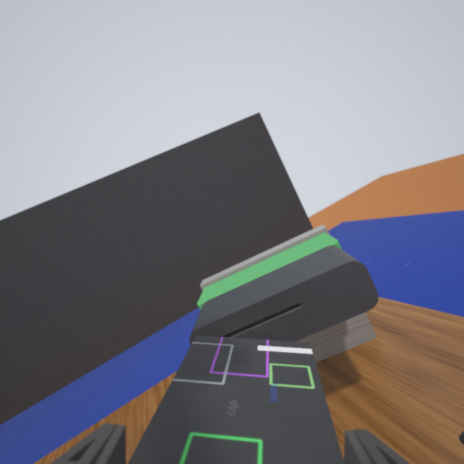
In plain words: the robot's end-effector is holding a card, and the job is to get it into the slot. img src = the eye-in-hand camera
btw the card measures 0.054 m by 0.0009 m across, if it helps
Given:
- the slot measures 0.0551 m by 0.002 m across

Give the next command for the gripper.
Swing the card's rear end 3.4 deg right and 2.3 deg to the far side, pivoting on its leading end. Turn it 26.4 deg counterclockwise, as seen from its rear end. Then guide it straight in.
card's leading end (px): (251, 339)
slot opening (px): (251, 326)
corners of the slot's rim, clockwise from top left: (204, 344), (298, 303), (300, 307), (206, 347)
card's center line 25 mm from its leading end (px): (248, 369)
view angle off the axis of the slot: 26.0 deg
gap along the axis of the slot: 13.6 mm
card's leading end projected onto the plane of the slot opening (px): (251, 326)
